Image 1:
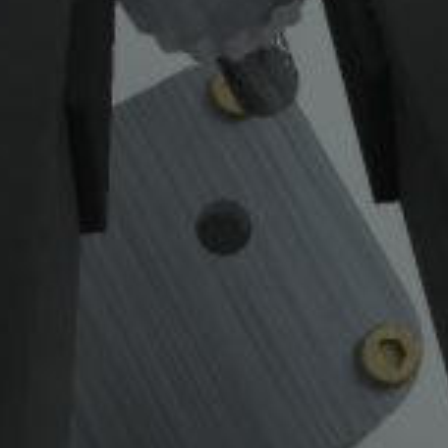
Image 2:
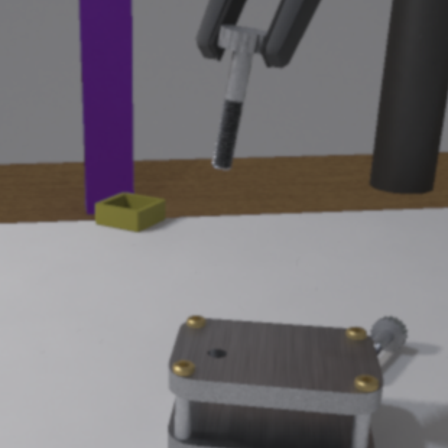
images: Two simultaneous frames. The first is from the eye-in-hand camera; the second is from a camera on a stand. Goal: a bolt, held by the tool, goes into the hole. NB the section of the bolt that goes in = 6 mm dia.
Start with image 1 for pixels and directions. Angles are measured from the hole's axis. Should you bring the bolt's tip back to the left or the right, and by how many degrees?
The left, 9°
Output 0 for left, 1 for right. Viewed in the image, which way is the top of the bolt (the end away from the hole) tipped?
0
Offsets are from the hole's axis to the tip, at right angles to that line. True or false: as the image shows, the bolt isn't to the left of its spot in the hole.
True
